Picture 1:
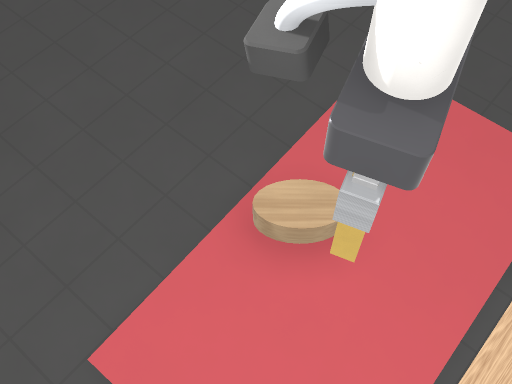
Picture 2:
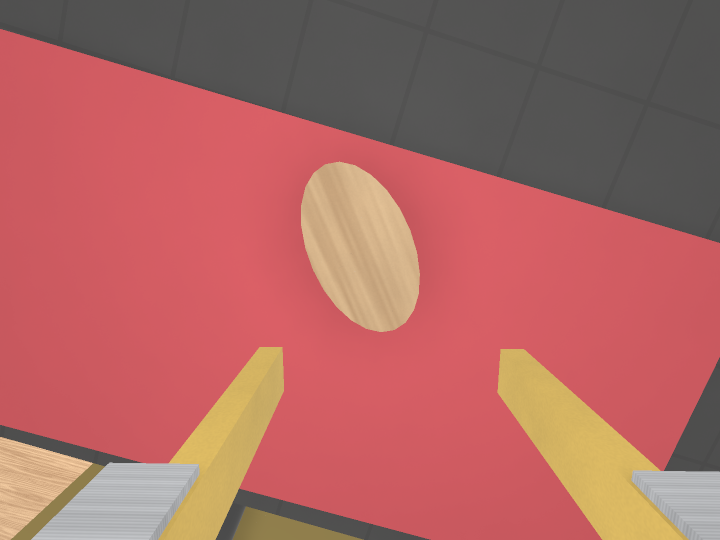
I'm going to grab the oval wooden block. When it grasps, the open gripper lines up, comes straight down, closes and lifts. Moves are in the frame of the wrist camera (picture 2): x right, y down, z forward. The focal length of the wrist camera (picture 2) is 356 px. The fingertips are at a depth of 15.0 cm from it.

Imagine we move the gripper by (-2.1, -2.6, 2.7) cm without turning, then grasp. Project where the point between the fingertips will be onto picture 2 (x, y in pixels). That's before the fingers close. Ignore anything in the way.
(344, 302)

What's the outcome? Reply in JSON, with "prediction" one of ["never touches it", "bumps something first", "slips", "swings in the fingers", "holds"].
{"prediction": "holds"}
